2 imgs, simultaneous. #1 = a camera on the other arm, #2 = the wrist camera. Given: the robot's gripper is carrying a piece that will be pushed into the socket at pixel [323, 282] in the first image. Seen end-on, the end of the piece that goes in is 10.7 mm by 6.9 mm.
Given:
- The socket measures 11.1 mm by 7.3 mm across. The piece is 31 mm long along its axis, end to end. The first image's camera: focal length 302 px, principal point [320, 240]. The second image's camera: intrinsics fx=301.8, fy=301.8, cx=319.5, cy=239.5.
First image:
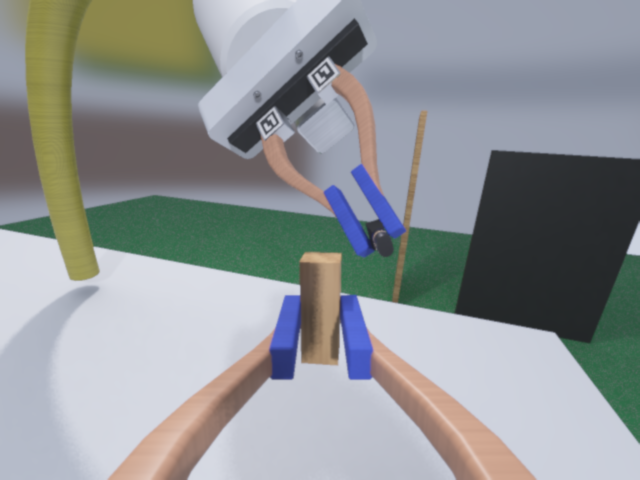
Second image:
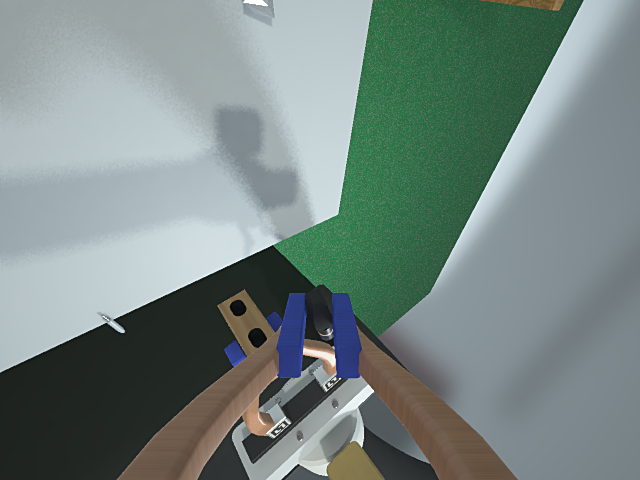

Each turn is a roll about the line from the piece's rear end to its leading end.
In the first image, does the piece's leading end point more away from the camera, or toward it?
toward
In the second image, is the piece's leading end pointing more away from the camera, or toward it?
away
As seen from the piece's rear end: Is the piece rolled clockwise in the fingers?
no
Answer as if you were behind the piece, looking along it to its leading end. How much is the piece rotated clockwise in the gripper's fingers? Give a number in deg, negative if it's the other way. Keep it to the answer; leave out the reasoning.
-20
